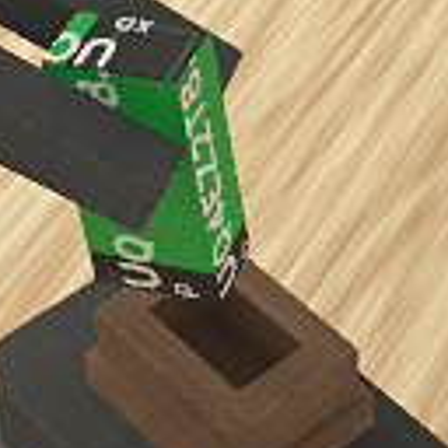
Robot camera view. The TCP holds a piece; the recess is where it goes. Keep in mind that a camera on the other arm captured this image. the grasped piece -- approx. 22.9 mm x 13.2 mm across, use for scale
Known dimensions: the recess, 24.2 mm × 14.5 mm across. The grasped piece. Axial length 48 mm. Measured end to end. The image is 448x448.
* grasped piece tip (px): [174, 266]
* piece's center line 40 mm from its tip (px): [133, 83]
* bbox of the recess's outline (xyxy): [146, 267, 304, 391]
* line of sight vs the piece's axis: 47°
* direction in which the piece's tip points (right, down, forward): [0.12, 0.79, 0.61]
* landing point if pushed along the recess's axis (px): [177, 304]
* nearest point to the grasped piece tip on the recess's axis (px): [222, 289]
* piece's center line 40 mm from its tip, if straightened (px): [158, 90]
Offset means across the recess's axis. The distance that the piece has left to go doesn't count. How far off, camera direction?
6.1 mm too far from the camera.
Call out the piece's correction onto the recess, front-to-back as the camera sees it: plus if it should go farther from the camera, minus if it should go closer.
-6.1 mm
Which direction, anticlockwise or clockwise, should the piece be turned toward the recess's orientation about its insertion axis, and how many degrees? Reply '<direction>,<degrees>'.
clockwise,28
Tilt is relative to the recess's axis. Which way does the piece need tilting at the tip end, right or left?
Left
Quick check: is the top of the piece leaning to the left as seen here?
Yes.
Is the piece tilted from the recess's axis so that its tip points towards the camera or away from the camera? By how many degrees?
towards, 3°
